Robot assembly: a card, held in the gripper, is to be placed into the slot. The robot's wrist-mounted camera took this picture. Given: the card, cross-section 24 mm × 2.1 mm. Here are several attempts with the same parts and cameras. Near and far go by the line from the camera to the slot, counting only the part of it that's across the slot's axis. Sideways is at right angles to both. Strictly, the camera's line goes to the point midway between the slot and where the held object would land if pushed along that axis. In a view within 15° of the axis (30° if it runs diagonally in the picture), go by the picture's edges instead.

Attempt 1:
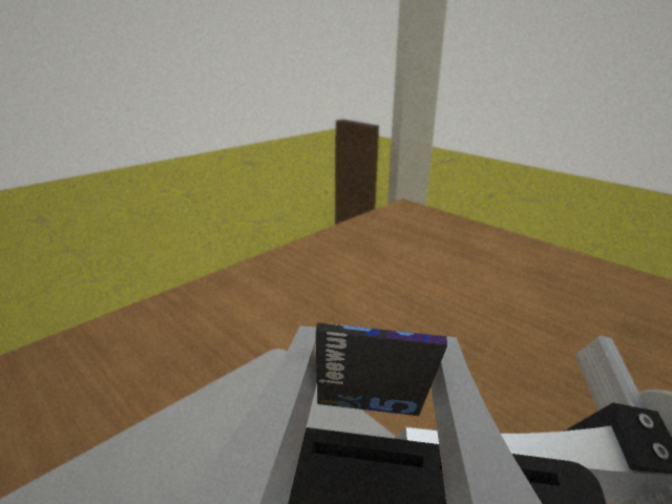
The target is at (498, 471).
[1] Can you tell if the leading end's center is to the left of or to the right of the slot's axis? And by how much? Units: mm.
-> 31 mm left

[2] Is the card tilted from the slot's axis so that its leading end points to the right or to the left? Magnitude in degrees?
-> 4 deg left
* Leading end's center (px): (368, 406)

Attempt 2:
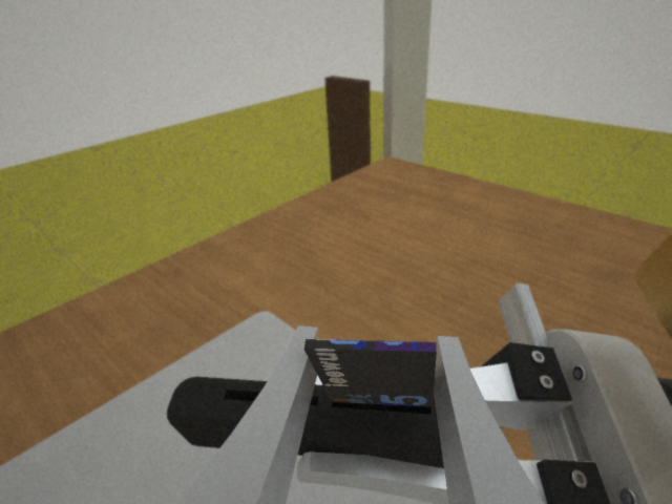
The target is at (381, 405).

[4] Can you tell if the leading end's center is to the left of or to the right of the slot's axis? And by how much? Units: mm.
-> 0 mm

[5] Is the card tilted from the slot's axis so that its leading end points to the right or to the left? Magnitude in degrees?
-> 4 deg right
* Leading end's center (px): (381, 400)

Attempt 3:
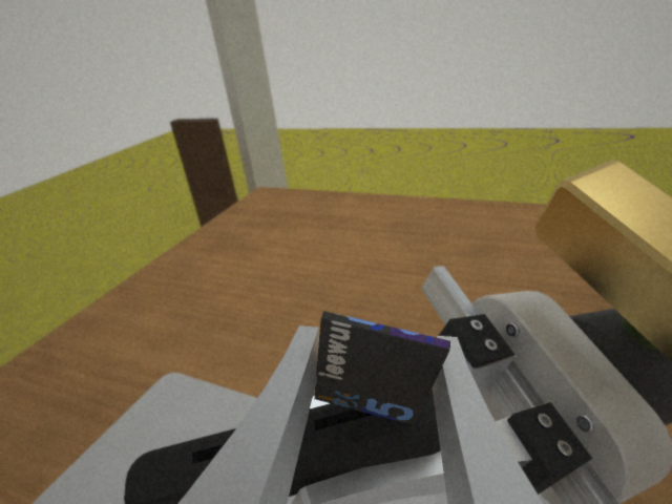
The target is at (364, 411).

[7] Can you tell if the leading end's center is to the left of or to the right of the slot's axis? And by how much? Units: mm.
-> 0 mm

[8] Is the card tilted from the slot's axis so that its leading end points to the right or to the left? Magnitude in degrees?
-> 6 deg left
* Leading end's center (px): (364, 408)

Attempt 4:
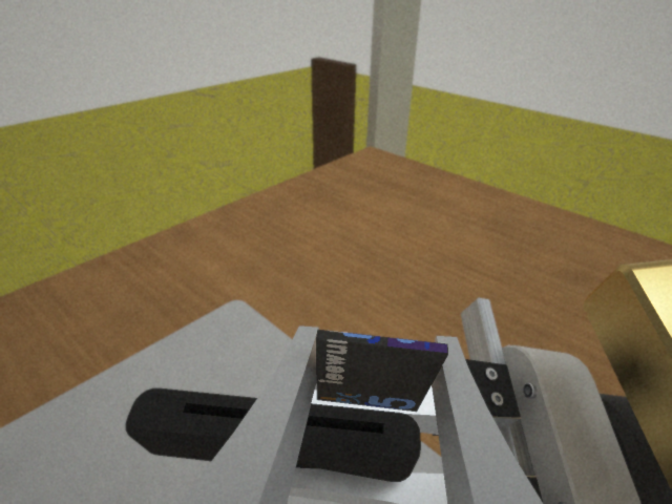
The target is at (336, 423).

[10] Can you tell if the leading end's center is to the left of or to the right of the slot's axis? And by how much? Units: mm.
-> 7 mm right

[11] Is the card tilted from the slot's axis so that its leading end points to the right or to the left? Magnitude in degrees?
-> 3 deg left
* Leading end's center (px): (366, 401)

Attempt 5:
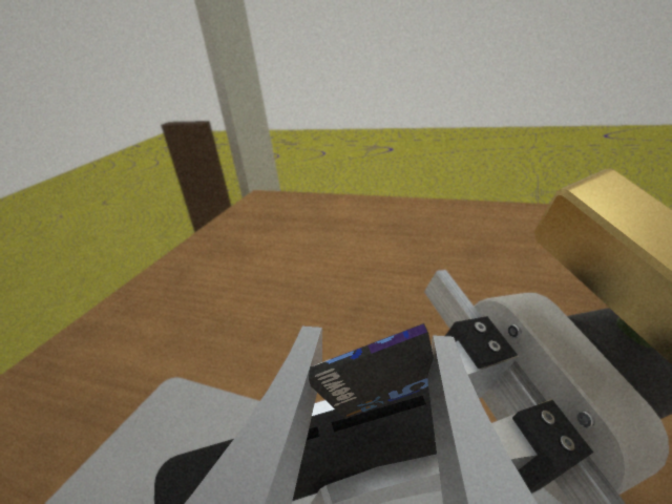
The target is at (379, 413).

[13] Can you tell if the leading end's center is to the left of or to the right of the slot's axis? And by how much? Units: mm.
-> 2 mm right

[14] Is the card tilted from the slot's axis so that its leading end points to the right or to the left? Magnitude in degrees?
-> 10 deg right
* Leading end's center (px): (390, 397)

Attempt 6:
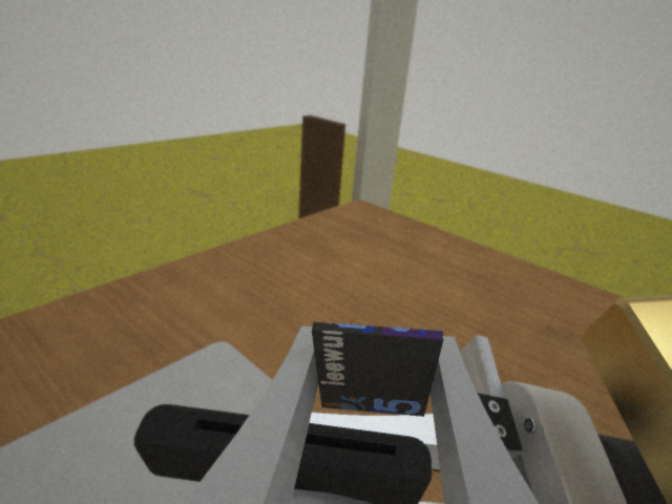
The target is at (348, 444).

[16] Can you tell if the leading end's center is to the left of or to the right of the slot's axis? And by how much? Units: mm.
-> 4 mm right

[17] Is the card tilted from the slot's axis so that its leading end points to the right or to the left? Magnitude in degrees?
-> 5 deg right
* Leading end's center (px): (372, 408)

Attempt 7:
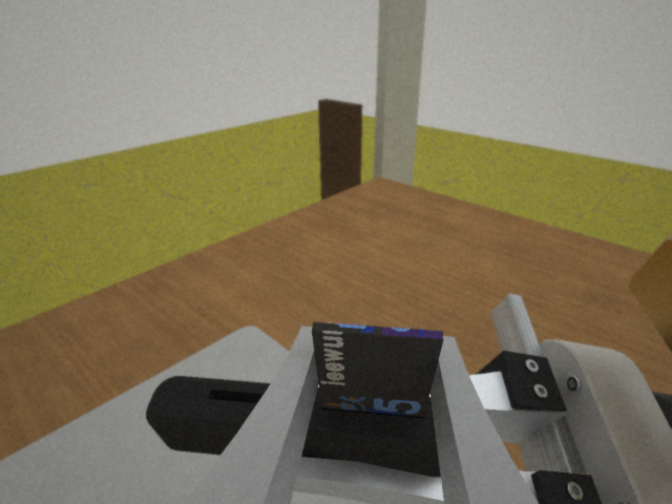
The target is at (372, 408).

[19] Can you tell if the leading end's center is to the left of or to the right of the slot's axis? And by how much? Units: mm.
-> 0 mm

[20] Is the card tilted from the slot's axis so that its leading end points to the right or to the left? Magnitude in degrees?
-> 0 deg
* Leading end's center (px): (372, 408)

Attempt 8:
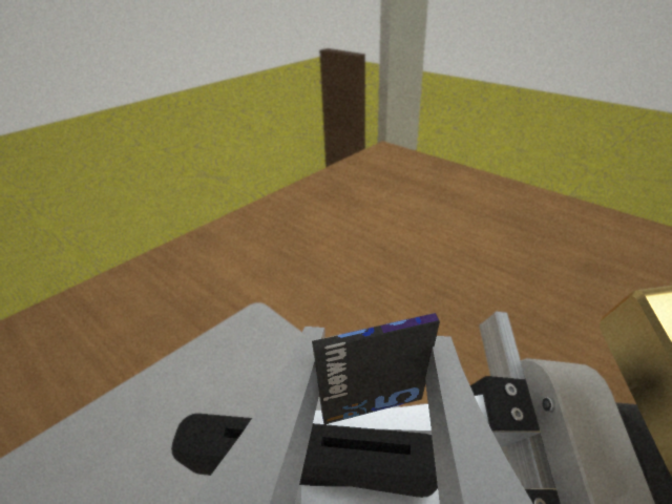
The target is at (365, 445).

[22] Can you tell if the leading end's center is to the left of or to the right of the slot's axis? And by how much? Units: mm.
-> 2 mm right

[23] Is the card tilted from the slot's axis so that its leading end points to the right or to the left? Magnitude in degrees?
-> 1 deg left
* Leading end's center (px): (372, 408)
